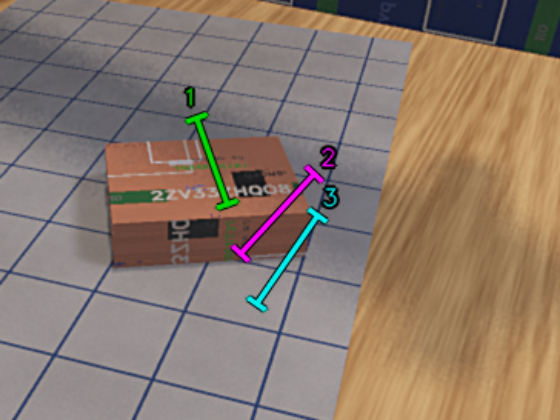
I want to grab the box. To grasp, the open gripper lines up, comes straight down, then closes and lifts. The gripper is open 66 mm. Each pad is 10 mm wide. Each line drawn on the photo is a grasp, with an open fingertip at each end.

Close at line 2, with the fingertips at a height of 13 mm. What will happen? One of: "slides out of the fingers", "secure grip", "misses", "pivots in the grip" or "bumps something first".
slides out of the fingers
